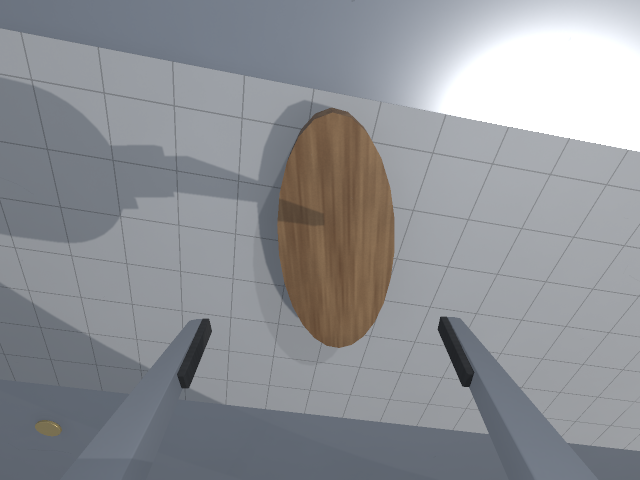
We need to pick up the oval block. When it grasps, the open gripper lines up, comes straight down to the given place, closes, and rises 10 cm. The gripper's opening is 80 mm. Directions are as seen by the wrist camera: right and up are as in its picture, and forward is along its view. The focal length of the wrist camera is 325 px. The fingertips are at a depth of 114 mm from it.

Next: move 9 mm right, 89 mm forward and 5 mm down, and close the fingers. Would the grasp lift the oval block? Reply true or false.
true

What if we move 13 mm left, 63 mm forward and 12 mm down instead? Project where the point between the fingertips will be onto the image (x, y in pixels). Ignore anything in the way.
(299, 316)

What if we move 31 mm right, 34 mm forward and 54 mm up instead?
(391, 186)
